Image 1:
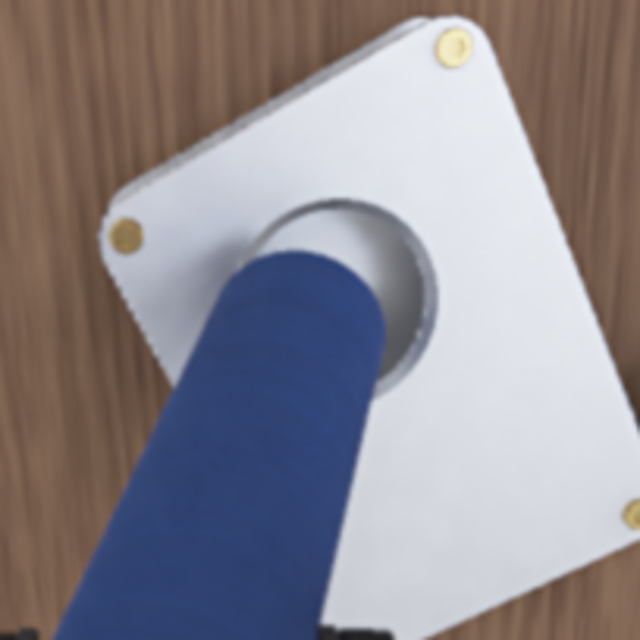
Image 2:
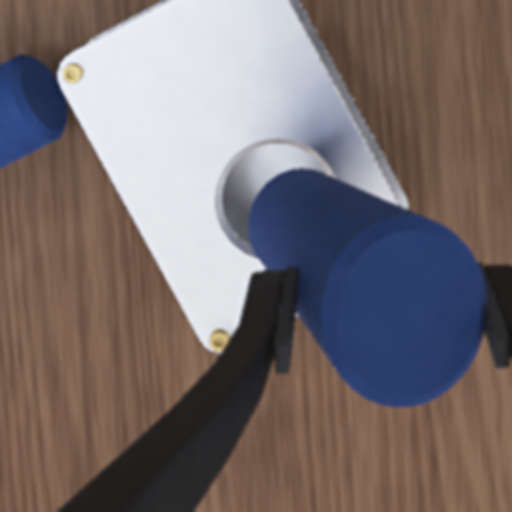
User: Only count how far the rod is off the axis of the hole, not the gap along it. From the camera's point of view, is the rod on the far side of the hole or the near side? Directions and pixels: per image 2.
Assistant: The near side

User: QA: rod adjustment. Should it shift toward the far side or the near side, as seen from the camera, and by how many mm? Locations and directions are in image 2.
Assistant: Far side, 1.6 mm

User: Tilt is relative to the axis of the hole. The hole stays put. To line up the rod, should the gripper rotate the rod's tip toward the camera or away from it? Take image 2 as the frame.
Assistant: Rotate the tip 17° toward the camera.

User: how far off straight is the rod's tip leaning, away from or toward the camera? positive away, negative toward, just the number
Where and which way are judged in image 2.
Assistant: +17°

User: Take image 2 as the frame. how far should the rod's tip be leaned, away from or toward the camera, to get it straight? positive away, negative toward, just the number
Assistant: -17°

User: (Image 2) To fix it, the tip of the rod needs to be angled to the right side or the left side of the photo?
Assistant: It needs to be angled to the right side.

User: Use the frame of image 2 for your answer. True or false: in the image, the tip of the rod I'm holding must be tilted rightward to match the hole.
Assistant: True

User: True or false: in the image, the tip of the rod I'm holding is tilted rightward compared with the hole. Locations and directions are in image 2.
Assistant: False

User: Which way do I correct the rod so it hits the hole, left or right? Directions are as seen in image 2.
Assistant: left

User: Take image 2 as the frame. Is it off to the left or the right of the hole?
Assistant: right

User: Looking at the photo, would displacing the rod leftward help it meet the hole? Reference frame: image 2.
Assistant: Yes
